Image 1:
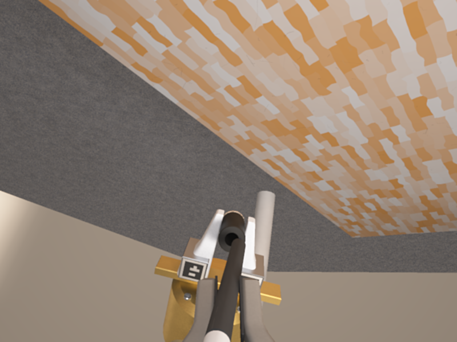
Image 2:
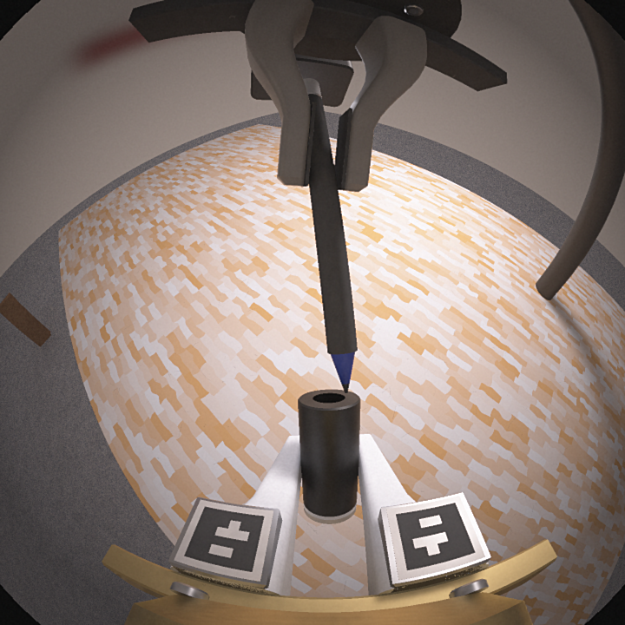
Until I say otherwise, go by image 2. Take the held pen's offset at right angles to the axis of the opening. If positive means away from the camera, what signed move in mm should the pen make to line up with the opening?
-2.0 mm
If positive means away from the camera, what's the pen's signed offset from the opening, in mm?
+2.0 mm
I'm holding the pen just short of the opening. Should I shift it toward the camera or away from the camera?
I should shift it toward the camera.
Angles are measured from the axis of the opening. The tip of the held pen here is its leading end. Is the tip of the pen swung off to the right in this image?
Yes.
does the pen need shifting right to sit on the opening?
no
